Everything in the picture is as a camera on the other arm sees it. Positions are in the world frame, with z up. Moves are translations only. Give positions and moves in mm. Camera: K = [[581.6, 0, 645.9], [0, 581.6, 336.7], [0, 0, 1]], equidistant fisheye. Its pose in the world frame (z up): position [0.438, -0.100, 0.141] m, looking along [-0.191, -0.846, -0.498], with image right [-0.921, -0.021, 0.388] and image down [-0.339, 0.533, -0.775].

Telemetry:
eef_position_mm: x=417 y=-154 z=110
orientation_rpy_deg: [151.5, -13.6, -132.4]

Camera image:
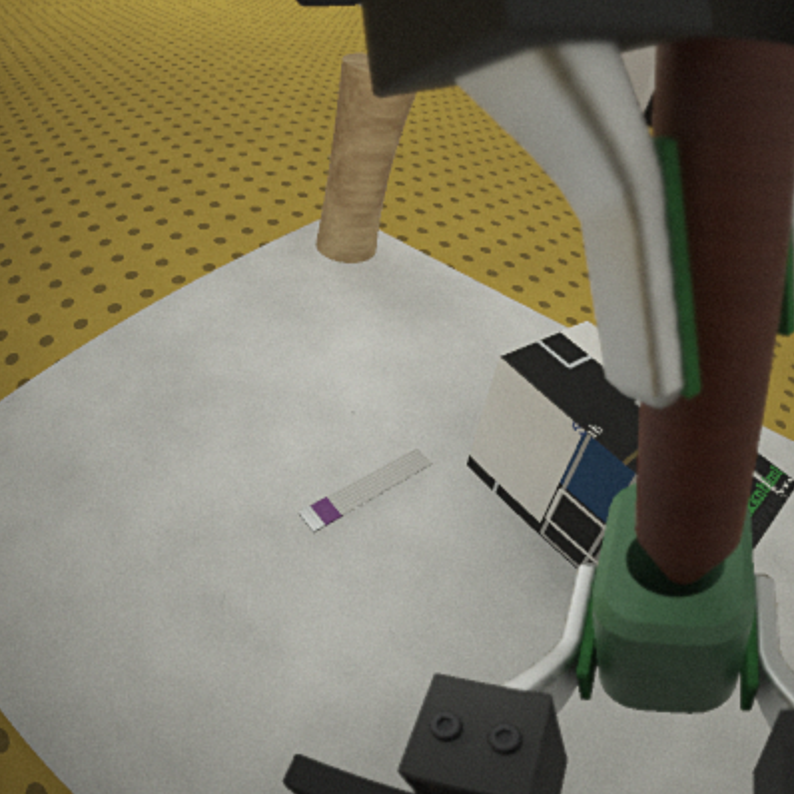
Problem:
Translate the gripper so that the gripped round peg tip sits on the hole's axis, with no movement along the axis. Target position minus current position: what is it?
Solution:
x=1 y=-3 z=-1
